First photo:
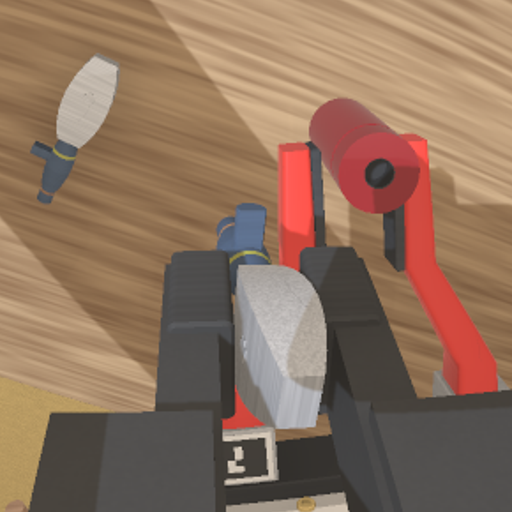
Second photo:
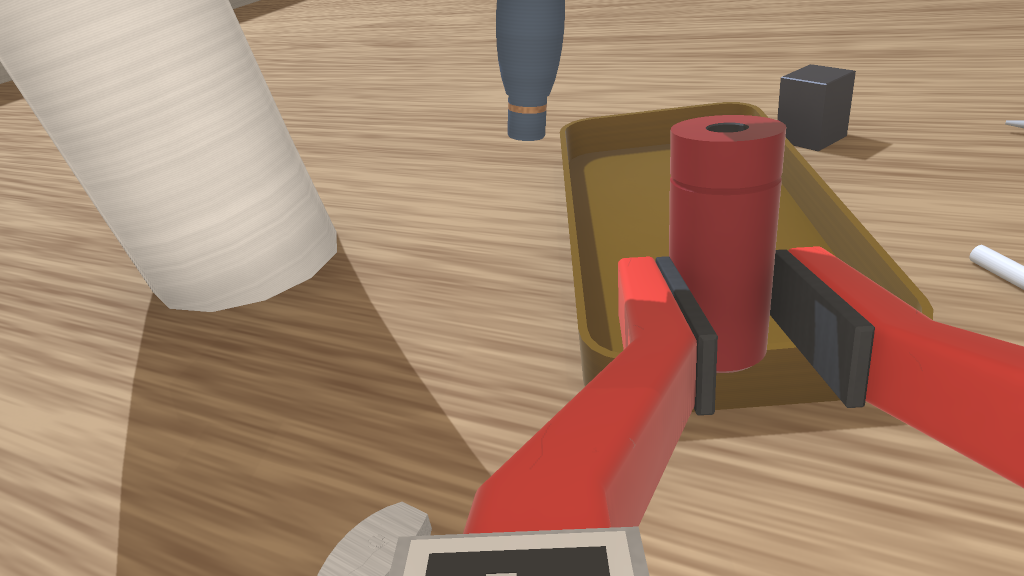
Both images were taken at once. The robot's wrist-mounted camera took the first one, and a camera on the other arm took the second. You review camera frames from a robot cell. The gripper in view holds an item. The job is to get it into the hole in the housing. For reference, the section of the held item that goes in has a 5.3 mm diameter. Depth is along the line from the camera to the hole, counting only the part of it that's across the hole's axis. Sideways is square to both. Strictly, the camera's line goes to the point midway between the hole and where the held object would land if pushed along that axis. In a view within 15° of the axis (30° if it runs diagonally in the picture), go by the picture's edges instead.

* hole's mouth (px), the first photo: (379, 173)
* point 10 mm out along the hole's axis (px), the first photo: (393, 189)
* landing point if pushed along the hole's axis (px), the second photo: (527, 156)
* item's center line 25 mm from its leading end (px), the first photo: (254, 289)
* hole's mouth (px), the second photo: (727, 127)
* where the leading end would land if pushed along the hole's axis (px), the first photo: (229, 223)
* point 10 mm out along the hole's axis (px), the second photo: (730, 57)
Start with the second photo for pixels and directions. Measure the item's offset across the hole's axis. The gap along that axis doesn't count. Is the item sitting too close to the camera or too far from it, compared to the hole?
Too close
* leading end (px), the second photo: (526, 135)
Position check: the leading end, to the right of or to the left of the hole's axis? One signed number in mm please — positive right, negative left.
-28.5
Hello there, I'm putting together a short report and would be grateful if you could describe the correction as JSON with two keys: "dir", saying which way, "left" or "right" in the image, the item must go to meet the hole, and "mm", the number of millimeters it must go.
{"dir": "right", "mm": 28.5}
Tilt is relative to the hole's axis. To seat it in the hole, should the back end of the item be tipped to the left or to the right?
left
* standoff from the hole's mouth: 2.9 mm
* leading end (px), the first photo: (230, 228)
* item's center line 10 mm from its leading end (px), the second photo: (528, 61)
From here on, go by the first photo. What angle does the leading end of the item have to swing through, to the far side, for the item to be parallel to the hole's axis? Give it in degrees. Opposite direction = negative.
4
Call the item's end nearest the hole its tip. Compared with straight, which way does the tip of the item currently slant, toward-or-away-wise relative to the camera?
Toward the camera
